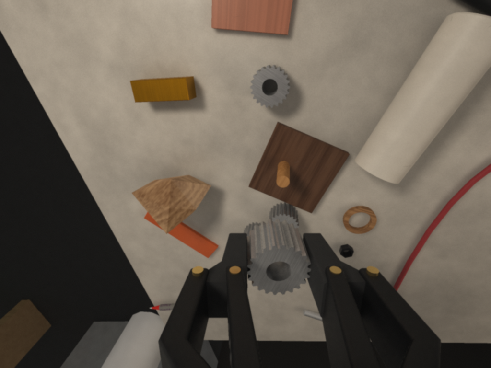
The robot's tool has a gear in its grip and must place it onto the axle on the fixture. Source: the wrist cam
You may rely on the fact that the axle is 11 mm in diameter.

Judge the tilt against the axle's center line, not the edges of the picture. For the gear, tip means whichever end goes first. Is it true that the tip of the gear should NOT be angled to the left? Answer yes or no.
yes

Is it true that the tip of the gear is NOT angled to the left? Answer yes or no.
no

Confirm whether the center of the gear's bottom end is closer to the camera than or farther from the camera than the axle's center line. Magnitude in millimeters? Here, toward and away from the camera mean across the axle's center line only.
closer, 0.1 mm

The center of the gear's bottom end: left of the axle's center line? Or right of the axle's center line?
left

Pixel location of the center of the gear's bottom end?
(274, 242)

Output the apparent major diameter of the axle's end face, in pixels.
13 px

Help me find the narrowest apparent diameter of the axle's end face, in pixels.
12 px

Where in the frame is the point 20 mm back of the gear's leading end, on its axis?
(278, 267)

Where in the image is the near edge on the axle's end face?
(283, 175)

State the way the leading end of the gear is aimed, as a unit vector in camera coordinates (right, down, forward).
[0.00, -0.42, 0.91]

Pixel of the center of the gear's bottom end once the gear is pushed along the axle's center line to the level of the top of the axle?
(278, 181)
